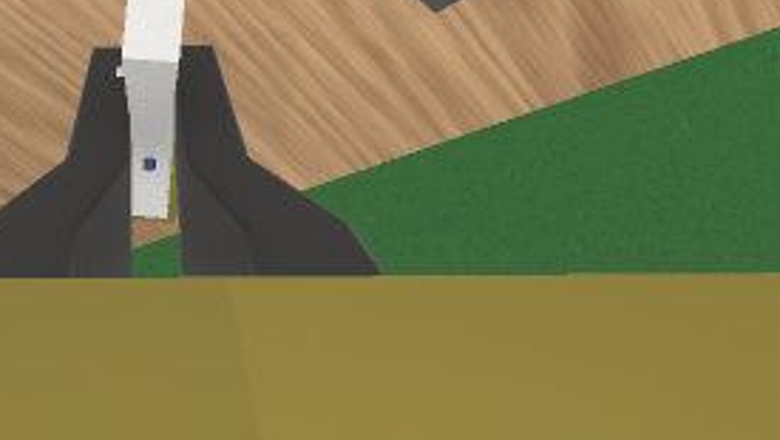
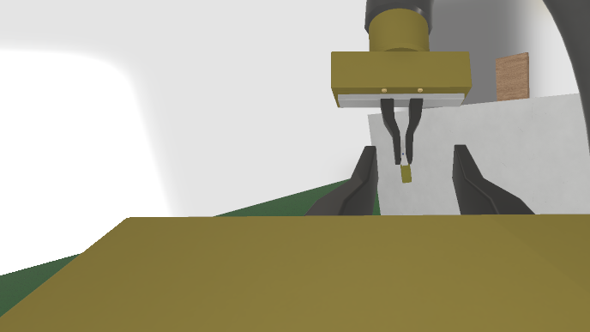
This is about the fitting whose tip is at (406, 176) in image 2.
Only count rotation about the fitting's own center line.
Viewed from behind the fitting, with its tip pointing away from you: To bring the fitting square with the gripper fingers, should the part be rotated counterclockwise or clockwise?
counterclockwise
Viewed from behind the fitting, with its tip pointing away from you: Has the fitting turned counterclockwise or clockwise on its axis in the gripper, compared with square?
clockwise
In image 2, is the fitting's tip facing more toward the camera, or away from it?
toward
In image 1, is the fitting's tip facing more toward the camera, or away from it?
away
